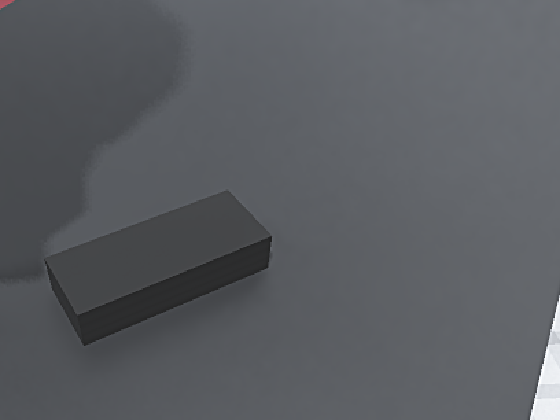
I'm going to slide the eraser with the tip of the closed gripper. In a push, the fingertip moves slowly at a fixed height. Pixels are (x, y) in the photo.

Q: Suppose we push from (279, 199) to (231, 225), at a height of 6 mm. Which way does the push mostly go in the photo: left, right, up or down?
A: left

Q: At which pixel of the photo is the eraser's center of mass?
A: (160, 263)

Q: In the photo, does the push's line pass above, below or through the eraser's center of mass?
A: Through it

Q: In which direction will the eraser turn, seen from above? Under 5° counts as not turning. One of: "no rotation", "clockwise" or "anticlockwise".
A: no rotation
